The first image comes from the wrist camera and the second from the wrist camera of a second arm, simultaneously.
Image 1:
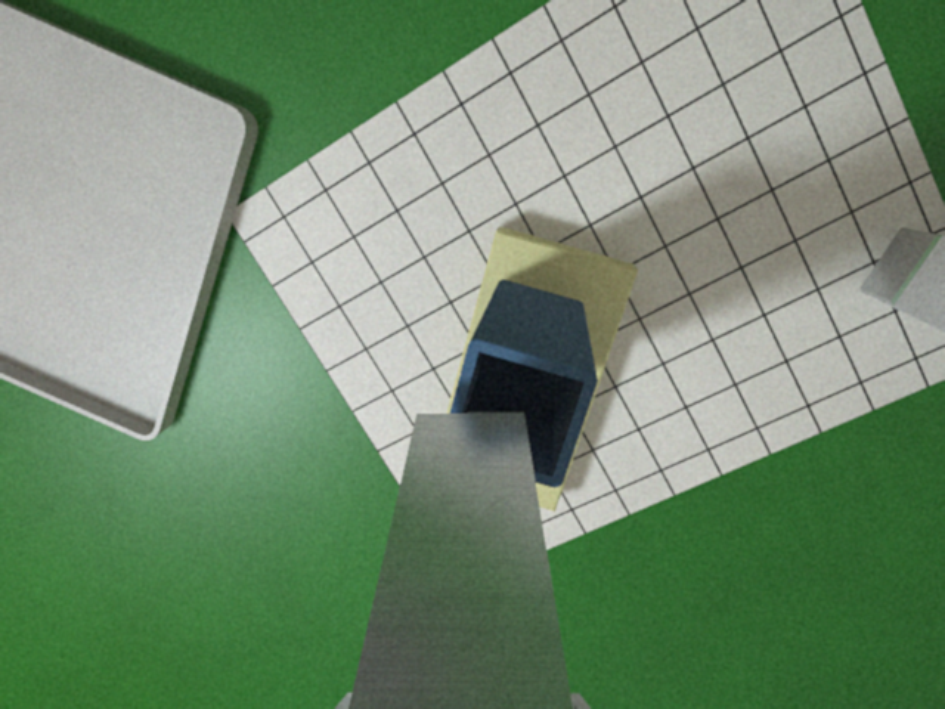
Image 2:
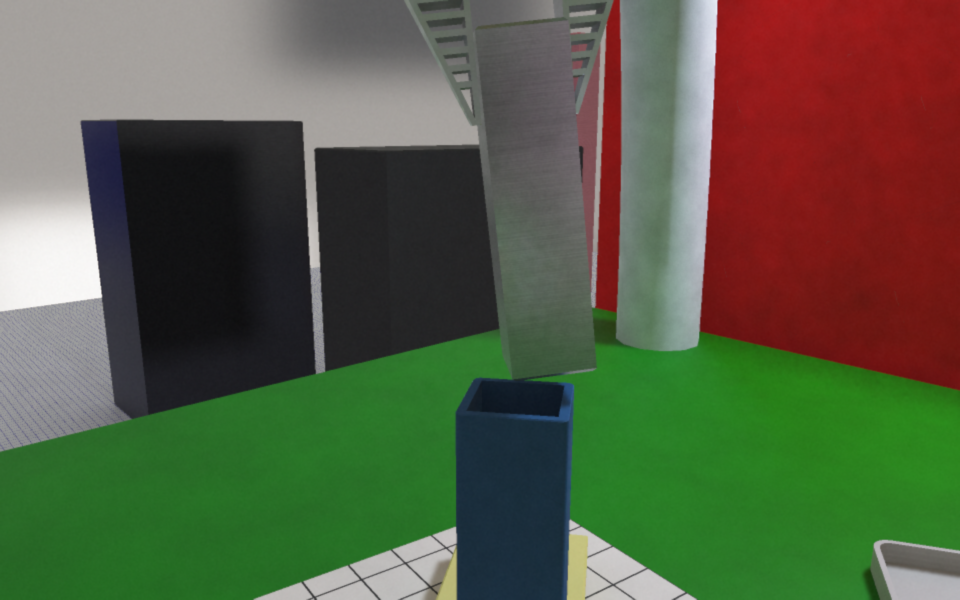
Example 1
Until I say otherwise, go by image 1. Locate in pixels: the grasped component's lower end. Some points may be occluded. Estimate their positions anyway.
[470, 459]
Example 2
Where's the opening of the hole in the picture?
[516, 415]
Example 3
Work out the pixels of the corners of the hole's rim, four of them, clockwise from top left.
[478, 351], [584, 382], [552, 477], [452, 447]
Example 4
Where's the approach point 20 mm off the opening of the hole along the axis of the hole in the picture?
[511, 445]
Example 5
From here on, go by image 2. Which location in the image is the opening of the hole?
[517, 397]
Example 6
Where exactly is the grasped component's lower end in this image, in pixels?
[547, 364]
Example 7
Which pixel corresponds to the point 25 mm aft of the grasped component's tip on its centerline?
[541, 296]
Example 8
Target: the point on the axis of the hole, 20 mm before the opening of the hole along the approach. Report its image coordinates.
[518, 341]
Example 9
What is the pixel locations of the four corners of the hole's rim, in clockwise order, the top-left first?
[481, 380], [564, 385], [558, 416], [466, 410]
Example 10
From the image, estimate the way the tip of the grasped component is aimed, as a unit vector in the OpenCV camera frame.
[0.11, 0.97, 0.22]
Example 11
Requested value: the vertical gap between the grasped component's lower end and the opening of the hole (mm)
8
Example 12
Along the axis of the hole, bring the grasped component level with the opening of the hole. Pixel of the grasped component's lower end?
[547, 386]
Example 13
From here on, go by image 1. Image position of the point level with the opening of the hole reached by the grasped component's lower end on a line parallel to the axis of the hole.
[474, 447]
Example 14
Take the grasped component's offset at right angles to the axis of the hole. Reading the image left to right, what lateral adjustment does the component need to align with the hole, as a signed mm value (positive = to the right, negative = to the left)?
+10 mm
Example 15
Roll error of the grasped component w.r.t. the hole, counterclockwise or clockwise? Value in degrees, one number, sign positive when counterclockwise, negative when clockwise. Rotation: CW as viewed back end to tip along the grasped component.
15
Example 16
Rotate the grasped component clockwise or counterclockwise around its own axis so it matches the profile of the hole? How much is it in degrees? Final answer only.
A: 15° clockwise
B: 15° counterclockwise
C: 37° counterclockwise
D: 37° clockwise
A
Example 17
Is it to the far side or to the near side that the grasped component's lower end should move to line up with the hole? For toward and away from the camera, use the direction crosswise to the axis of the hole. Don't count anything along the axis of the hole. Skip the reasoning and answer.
Near side
